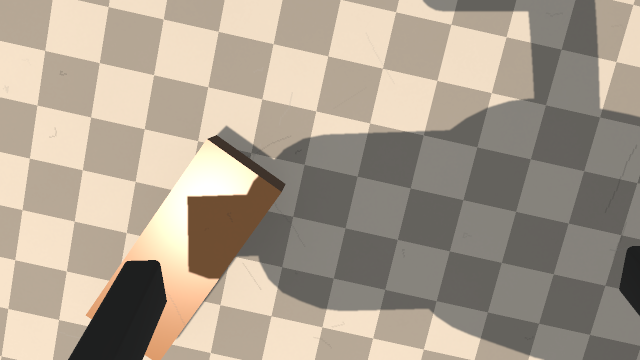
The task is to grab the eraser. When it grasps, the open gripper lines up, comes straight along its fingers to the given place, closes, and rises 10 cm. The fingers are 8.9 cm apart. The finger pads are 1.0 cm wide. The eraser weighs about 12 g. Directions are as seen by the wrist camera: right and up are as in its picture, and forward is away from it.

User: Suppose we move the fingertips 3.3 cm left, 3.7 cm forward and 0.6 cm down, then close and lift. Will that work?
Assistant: Yes

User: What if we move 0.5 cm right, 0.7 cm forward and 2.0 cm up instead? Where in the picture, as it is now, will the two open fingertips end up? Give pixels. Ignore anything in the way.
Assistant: (198, 177) and (628, 163)

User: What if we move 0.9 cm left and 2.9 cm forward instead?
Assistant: (157, 259) and (520, 249)
